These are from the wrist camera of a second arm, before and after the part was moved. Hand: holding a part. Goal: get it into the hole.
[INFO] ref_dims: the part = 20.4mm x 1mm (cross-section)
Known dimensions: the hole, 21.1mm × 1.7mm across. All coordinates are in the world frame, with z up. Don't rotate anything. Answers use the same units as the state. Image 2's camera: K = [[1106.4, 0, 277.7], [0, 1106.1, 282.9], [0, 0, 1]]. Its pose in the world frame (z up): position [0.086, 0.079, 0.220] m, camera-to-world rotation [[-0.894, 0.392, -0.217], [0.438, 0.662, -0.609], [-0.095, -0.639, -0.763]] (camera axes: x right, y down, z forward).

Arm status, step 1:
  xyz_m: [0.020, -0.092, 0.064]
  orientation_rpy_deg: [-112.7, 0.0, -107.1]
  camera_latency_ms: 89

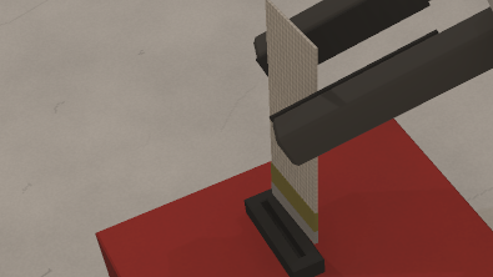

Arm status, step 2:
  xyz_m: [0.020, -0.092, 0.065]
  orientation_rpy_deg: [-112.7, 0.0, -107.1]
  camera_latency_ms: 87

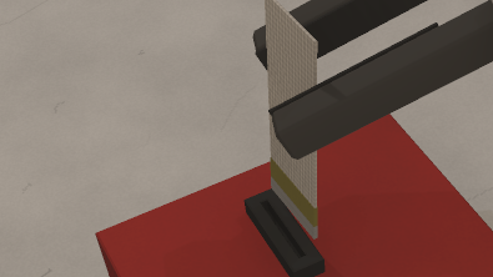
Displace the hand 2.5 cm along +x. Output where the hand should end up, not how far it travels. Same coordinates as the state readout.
[0.045, -0.092, 0.065]
